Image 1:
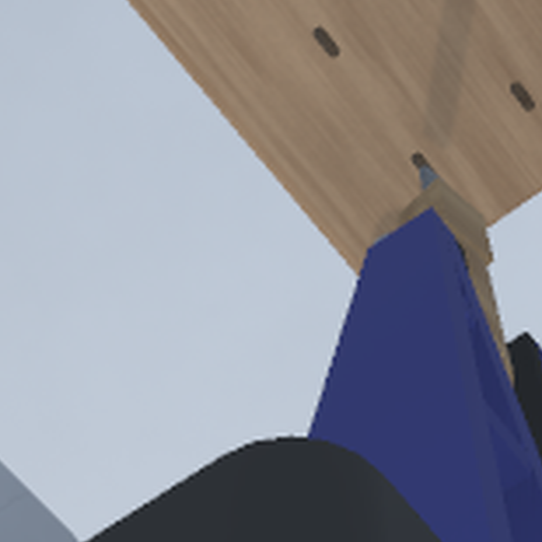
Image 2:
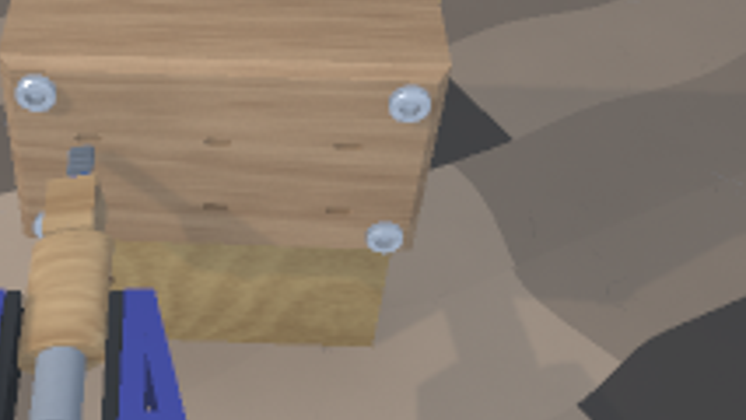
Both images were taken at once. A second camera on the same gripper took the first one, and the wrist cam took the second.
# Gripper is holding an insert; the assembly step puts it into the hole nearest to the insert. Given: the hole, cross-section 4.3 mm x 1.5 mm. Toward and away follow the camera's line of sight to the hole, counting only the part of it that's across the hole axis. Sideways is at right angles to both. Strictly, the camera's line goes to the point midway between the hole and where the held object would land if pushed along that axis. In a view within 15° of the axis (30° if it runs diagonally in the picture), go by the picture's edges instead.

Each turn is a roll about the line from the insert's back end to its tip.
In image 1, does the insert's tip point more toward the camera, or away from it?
Away
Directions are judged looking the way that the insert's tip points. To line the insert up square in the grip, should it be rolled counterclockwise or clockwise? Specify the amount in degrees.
Clockwise, 11 deg
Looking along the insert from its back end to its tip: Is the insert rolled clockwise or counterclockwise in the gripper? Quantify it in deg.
Counterclockwise, 11 deg
